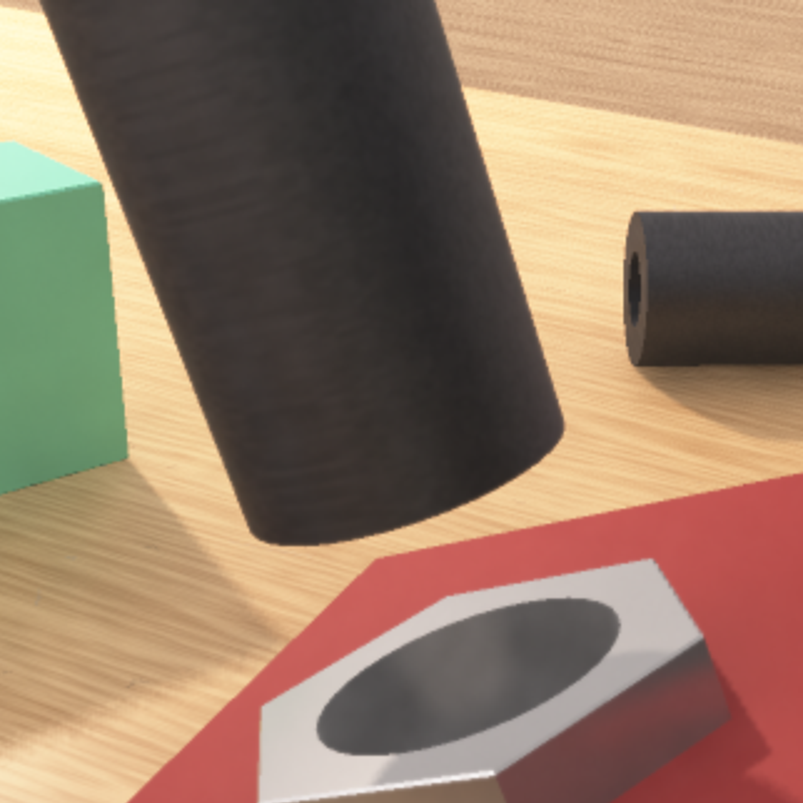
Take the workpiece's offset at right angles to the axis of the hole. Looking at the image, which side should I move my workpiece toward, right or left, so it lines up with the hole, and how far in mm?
Left, 2.1 mm
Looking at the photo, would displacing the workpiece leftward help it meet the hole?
Yes
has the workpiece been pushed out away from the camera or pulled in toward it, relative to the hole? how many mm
pushed out away from the camera, 2.1 mm
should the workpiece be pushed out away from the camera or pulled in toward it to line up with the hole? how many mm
pulled in toward the camera, 2.1 mm
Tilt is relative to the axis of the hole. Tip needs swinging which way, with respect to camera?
Toward the camera.
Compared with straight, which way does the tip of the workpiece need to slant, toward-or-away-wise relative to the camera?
Toward the camera
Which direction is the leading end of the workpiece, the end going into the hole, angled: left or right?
left
